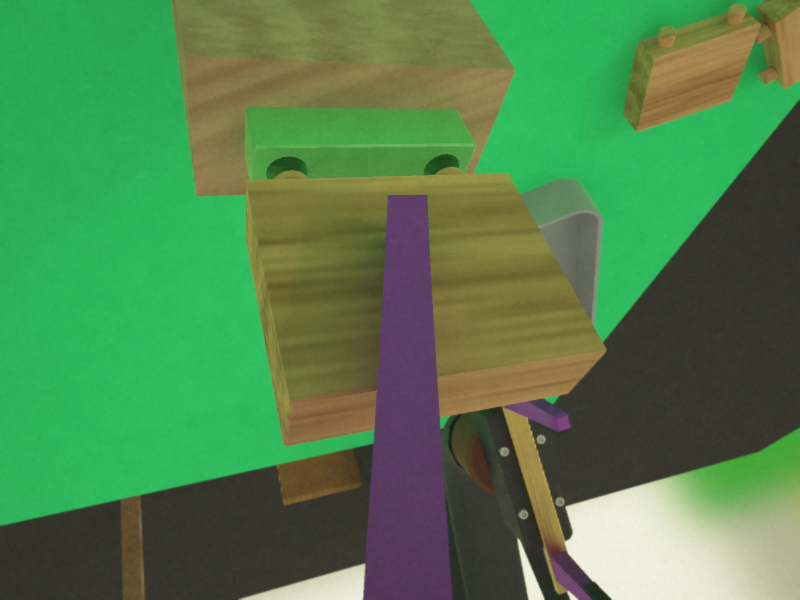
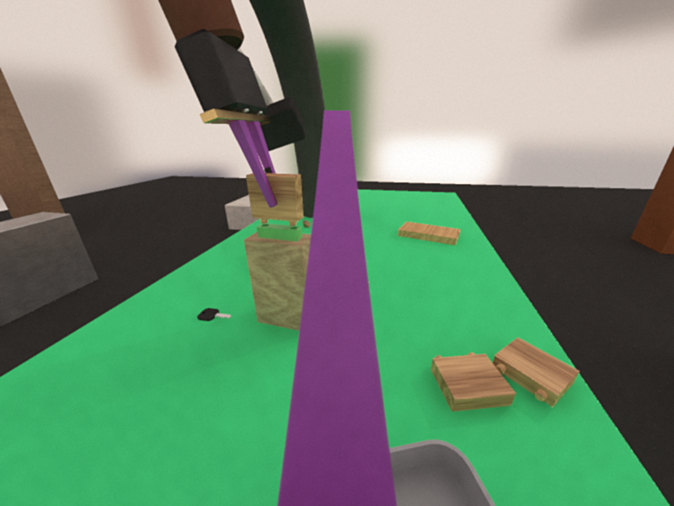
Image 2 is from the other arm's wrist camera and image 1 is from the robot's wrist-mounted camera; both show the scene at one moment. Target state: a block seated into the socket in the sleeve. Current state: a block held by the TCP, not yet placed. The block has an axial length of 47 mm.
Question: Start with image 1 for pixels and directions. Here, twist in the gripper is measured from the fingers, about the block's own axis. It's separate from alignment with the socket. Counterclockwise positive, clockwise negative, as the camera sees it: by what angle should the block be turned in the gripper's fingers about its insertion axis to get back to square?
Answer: 13°
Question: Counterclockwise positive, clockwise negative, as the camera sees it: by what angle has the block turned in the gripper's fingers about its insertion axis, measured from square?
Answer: -13°
